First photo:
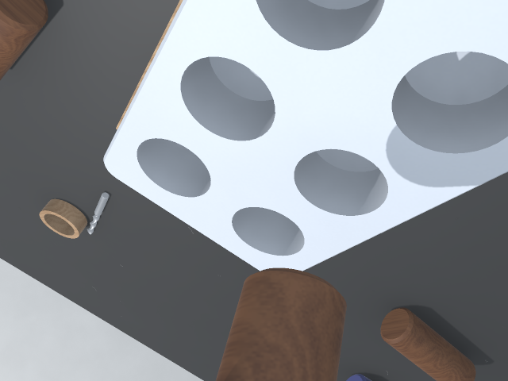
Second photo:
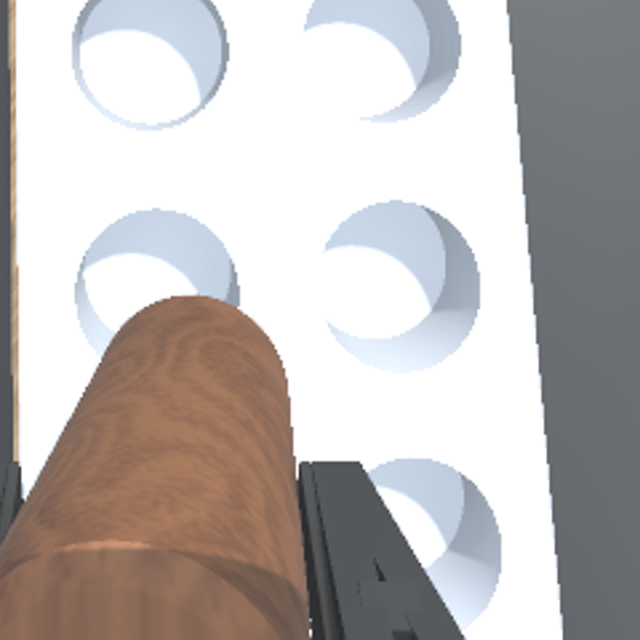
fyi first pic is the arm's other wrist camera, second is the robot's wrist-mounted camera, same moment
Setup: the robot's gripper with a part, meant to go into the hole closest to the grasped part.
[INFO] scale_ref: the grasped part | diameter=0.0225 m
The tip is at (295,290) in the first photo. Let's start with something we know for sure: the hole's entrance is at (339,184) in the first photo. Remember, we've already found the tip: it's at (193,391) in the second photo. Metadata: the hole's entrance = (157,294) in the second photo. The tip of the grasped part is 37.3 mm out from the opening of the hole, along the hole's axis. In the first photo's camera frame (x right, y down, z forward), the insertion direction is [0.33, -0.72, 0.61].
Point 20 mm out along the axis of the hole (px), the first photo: (322,241)
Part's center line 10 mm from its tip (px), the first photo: (286,334)
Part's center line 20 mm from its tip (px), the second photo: (179,461)
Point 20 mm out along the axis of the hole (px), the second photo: (156,329)
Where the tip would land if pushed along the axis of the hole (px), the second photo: (185,309)
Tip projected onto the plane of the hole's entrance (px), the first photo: (333,171)
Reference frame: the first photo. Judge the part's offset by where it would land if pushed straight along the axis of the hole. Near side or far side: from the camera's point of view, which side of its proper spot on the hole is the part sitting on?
Near side
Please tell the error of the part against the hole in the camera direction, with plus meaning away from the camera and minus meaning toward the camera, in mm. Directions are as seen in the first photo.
-4.2 mm
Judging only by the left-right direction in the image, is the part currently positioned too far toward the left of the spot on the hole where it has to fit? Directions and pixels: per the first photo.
Yes
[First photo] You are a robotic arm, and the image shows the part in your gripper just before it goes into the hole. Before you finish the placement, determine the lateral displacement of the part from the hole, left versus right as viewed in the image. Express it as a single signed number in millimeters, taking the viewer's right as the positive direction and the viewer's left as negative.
-2.6 mm
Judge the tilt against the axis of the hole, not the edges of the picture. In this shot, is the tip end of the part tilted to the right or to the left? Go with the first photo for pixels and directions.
It's tilted to the left.
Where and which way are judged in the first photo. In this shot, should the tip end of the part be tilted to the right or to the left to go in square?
It should be tilted to the right.
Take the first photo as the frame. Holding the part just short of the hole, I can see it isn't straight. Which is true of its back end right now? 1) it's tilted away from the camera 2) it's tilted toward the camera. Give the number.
1
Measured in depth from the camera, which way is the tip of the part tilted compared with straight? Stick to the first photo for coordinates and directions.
Toward the camera
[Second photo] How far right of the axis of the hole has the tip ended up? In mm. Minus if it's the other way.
4.4
